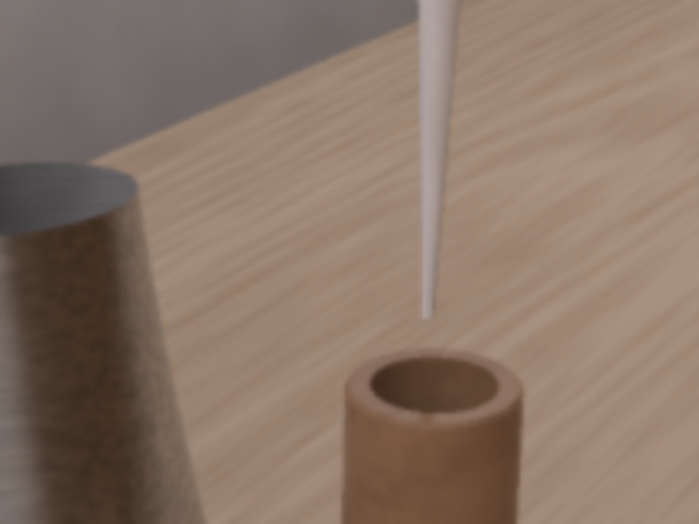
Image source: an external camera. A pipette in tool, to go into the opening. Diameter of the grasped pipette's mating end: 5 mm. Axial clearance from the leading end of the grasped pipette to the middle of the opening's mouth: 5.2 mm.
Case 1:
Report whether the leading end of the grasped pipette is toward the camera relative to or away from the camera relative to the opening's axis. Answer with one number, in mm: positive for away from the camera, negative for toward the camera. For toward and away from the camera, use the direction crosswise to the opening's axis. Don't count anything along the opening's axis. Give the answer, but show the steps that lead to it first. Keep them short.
Tip at (428, 317), opening at (434, 384)
Gap along the axis ≈ 5.2 mm
Pushed straight in, it lands at (426, 370)
Its miss has a component of 14.2 px away from the camera
Scale that way ≈ 4.84 px/mm
Offset = 14.2 / 4.84 = 2.9 mm
Answer: 2.9
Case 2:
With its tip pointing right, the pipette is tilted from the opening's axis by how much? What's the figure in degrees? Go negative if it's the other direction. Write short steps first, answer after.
Tip at (428, 317)
20 mm back along its center line: (435, 106)
If it were straight, that would be at (436, 106)
The difference has a component of 0.3 px left
At about 11.6 px/mm, that's 0.3 / 11.6 = 0.0 mm
Its back end leans asin(0.0 / 20) = 0° that way
Answer: 0
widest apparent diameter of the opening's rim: 130 px
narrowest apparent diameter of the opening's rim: 56 px
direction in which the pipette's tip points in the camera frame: [-0.07, 0.93, 0.35]
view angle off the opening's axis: 64°
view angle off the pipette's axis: 66°
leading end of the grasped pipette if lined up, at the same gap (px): (436, 331)
